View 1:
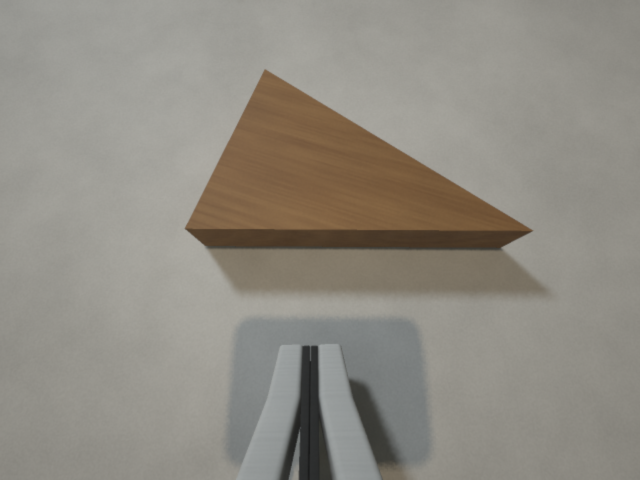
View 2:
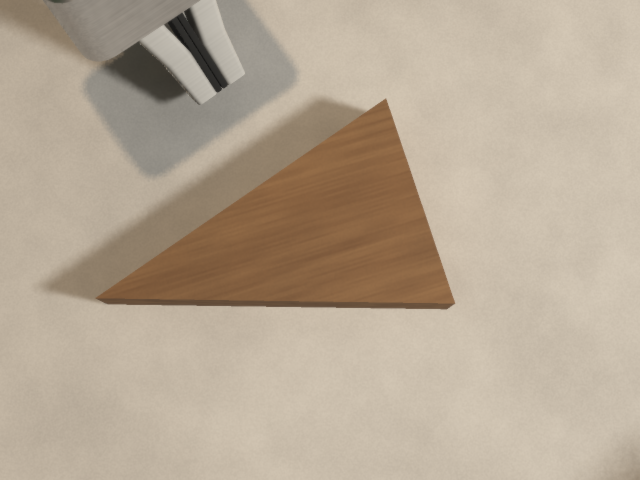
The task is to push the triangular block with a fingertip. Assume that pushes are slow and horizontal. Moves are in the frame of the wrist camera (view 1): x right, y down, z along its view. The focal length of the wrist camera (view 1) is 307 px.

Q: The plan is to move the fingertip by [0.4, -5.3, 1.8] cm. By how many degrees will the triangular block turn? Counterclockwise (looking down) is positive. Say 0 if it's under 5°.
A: 0

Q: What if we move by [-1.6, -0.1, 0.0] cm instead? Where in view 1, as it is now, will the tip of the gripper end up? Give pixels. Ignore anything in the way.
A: [261, 353]

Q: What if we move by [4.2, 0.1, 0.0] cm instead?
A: [439, 359]

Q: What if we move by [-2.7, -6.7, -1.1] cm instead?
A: [217, 139]
